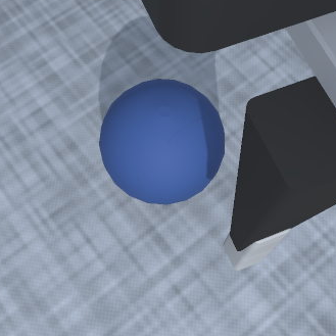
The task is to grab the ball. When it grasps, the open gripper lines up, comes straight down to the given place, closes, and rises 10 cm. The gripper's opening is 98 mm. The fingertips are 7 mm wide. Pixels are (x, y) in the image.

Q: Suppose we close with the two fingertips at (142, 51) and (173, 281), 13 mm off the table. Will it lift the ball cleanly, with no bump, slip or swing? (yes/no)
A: yes
